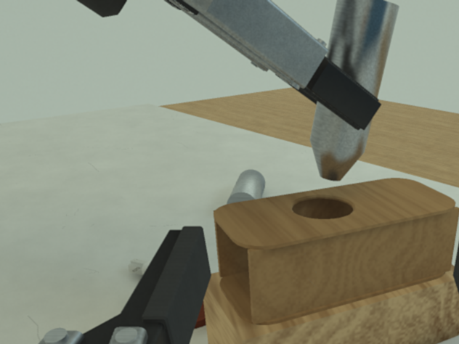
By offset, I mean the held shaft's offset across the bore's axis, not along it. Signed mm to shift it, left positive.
4.1 mm

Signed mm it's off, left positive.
-4.1 mm

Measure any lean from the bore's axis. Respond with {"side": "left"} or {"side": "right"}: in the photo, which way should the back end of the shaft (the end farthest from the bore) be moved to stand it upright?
{"side": "left"}

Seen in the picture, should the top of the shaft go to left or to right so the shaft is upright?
left

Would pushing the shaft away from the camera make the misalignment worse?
Yes

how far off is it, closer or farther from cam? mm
farther, 8.1 mm

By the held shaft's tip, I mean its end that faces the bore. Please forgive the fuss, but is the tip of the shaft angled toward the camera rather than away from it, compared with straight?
Yes

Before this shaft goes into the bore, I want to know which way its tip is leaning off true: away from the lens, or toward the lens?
Toward the lens
